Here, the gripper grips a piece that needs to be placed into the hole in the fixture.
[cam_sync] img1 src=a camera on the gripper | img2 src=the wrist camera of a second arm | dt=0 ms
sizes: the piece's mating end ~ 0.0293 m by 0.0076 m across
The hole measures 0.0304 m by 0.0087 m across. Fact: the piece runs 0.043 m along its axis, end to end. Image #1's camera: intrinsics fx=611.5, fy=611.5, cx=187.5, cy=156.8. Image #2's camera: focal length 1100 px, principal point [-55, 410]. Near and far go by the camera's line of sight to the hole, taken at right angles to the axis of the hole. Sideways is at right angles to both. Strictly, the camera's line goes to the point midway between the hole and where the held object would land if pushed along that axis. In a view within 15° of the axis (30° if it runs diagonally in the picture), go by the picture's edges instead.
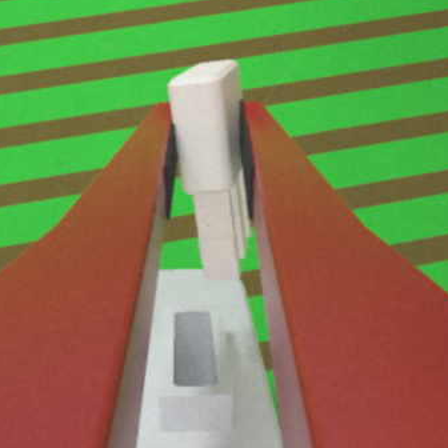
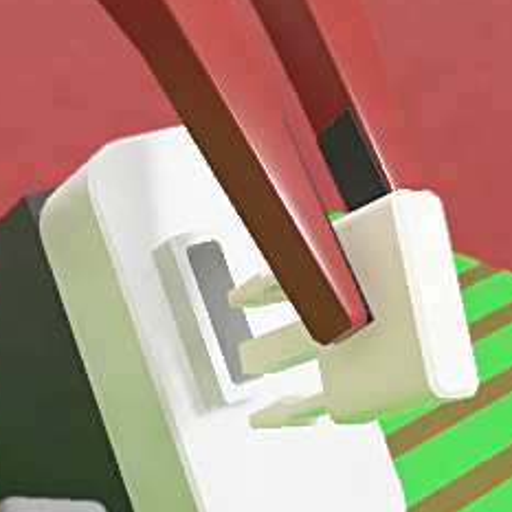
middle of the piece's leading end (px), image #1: [229, 254]
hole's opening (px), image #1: [193, 344]
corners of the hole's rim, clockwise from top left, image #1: [173, 311], [210, 311], [218, 386], [173, 387]
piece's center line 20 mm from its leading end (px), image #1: [218, 170]
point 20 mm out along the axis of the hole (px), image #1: [192, 258]
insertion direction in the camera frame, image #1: [0.02, 0.97, 0.23]
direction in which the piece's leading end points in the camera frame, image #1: [0.14, 0.96, 0.22]
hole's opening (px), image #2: [225, 311]
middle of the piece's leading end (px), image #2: [254, 359]
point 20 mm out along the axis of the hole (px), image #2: [284, 283]
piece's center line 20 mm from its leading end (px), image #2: [332, 330]
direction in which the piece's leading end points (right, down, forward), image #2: [-0.42, 0.21, 0.88]
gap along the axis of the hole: 15.7 mm
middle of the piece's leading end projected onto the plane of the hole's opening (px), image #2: [209, 377]
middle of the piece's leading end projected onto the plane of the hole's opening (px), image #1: [229, 317]
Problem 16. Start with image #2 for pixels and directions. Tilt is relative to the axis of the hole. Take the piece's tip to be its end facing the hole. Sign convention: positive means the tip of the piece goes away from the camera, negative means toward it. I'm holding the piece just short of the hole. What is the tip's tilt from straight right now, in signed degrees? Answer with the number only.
-7
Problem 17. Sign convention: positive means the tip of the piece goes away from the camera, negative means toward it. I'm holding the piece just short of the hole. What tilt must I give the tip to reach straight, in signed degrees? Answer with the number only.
7
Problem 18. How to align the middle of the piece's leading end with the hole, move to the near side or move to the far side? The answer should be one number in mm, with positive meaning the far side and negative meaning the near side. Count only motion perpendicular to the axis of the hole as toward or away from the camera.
+10.0
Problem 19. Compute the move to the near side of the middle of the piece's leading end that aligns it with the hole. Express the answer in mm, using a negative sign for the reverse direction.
-10.0
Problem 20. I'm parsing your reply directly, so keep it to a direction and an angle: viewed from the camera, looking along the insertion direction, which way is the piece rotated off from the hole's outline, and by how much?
clockwise 12°
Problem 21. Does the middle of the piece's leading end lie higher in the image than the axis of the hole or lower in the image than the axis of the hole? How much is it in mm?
10.9 mm lower
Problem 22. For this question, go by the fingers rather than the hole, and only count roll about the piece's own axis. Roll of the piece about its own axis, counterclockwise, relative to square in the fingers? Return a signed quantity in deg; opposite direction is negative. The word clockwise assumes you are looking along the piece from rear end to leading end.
-9
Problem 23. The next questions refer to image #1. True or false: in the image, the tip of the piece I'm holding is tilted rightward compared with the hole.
True
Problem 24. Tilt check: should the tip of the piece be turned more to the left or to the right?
left
